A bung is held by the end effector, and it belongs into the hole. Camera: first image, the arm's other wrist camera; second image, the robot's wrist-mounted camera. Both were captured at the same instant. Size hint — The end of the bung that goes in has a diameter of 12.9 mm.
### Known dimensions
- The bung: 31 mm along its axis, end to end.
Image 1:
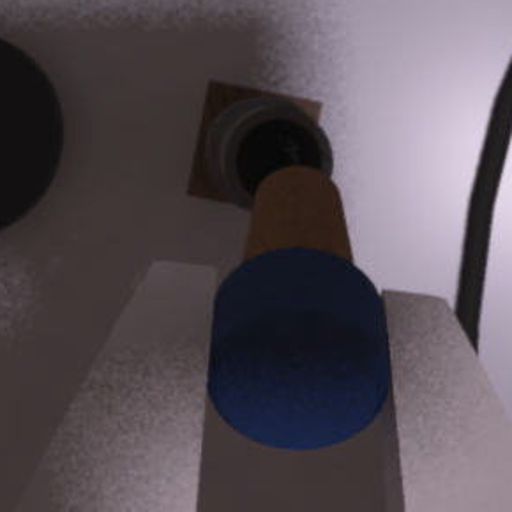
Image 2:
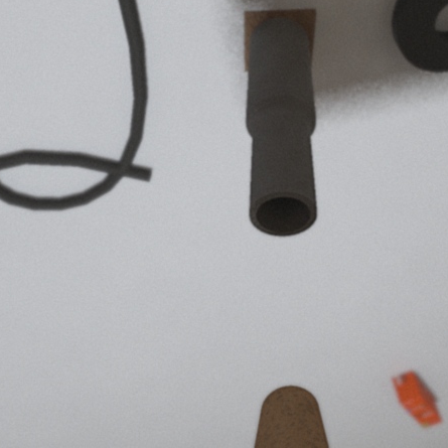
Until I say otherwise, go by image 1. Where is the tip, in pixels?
(298, 202)

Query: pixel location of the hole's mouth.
(279, 162)

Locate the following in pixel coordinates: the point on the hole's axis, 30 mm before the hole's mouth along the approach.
(293, 170)

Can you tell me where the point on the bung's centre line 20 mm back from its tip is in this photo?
(297, 315)

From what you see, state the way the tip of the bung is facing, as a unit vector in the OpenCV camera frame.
[0.04, -0.43, 0.90]

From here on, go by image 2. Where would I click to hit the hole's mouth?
(283, 215)

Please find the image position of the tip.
(290, 412)

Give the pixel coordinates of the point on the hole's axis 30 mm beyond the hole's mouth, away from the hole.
(286, 330)

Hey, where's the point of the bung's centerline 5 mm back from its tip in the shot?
(290, 432)

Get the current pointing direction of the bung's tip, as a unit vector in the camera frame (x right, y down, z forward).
[-0.04, -0.18, 0.98]

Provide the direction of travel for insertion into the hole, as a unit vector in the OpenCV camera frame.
[-0.04, -0.67, 0.74]

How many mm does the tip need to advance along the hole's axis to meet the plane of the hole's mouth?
46.7 mm

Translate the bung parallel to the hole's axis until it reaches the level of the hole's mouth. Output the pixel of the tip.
(284, 206)

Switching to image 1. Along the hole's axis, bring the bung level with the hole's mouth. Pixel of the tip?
(274, 182)

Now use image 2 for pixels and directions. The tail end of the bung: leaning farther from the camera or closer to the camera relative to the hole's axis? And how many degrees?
32.0° closer

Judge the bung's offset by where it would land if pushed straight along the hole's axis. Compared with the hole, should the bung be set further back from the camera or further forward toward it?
Further back

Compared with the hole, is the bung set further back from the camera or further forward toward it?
Further forward
